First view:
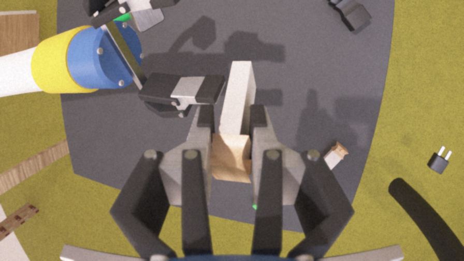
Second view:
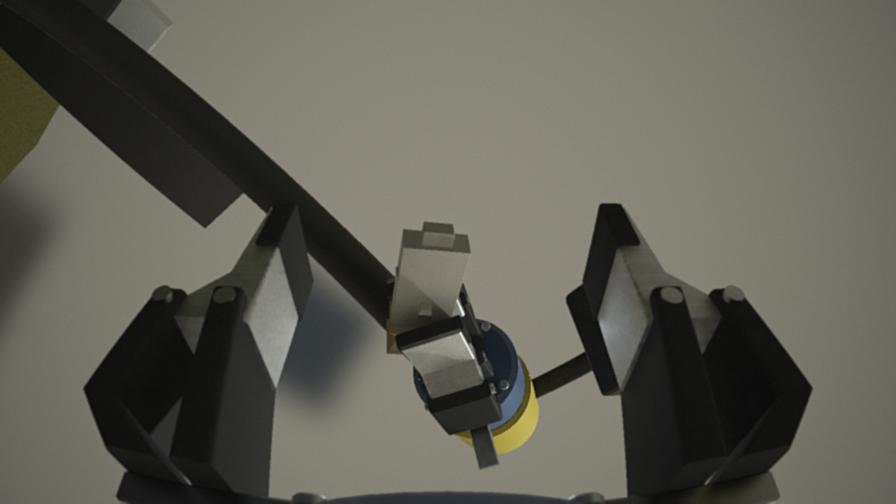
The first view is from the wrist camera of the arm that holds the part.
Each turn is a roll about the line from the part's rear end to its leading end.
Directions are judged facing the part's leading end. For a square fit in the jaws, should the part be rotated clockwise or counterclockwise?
counterclockwise
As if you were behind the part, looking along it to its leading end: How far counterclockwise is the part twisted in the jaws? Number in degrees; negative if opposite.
11
